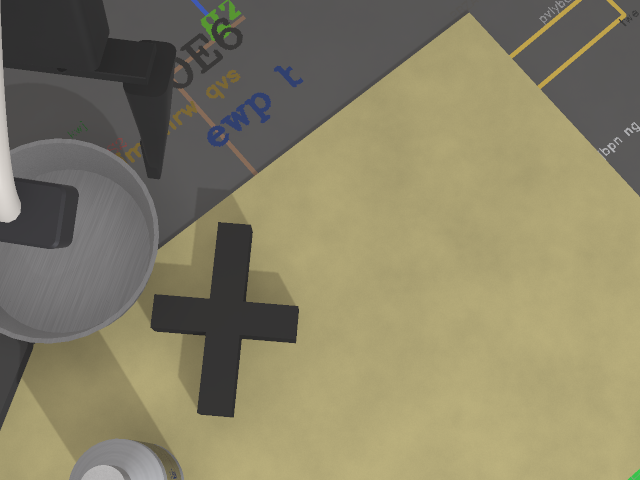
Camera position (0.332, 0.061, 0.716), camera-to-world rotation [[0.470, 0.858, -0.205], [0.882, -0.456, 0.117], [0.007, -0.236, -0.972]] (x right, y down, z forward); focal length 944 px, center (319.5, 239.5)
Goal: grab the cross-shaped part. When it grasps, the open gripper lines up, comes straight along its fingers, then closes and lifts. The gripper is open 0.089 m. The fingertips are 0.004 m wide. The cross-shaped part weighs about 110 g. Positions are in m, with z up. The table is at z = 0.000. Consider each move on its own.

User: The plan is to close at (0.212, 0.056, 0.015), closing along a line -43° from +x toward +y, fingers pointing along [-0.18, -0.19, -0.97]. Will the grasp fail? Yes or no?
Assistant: Yes

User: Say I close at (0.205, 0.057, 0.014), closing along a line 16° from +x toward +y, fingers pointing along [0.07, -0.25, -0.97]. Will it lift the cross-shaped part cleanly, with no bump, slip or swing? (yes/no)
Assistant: yes

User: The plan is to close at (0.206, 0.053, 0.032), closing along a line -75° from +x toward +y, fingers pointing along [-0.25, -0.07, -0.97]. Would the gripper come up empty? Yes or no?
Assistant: Yes

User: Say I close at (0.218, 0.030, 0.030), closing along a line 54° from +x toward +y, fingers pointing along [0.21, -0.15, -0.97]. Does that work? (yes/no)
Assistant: no

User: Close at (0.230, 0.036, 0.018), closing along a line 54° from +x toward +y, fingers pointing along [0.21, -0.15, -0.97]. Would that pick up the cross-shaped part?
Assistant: Yes

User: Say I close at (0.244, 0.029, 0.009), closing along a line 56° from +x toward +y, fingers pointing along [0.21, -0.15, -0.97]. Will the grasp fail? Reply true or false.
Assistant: false

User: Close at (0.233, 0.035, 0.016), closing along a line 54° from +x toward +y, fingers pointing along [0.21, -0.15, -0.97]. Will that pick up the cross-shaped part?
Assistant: Yes

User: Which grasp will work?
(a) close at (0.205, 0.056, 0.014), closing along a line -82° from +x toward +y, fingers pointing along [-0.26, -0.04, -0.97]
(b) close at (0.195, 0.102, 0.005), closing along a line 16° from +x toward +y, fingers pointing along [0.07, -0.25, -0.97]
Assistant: (a)

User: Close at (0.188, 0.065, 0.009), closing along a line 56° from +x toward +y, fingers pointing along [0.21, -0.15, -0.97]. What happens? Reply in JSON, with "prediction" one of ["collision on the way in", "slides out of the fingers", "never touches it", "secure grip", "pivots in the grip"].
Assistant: {"prediction": "collision on the way in"}
